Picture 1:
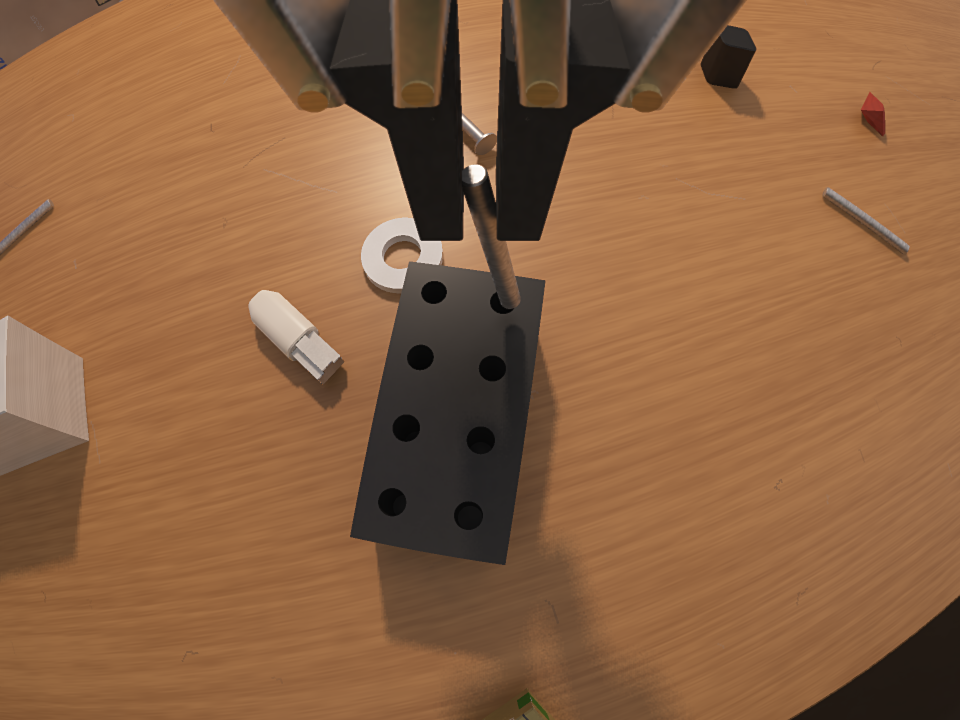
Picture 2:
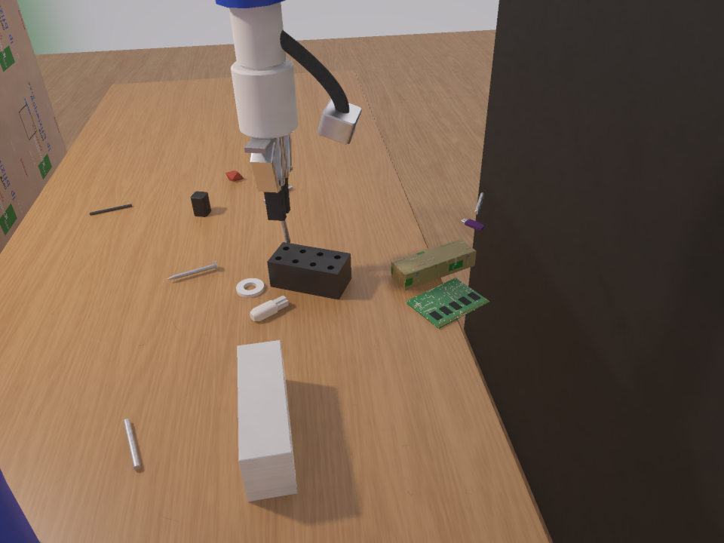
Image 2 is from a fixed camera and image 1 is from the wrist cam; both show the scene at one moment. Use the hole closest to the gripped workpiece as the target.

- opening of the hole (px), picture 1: [502, 302]
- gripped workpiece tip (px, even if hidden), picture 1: [510, 300]
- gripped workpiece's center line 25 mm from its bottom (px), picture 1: [496, 254]
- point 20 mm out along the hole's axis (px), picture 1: [505, 271]
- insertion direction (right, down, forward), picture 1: [0.00, 0.32, 0.95]
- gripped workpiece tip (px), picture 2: [288, 242]
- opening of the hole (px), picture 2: [286, 248]
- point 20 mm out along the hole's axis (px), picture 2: [284, 233]
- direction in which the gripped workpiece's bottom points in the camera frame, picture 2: [0.09, 0.70, 0.71]
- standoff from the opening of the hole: 0.0077 m
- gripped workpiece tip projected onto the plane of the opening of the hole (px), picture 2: [289, 247]
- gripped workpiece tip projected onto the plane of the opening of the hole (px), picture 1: [509, 311]
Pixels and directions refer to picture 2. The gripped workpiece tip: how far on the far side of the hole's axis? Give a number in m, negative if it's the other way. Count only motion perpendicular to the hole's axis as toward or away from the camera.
0.0008
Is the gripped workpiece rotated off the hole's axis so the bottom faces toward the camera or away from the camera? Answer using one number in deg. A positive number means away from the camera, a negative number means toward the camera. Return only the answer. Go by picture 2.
9
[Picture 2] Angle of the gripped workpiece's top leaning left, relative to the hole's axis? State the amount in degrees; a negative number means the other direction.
6
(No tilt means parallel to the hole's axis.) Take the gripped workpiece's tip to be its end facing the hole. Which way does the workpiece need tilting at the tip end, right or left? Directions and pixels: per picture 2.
Left
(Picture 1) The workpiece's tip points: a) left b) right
b
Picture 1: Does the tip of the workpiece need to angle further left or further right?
Further left
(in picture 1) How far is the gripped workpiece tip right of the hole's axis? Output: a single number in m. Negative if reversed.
0.0022
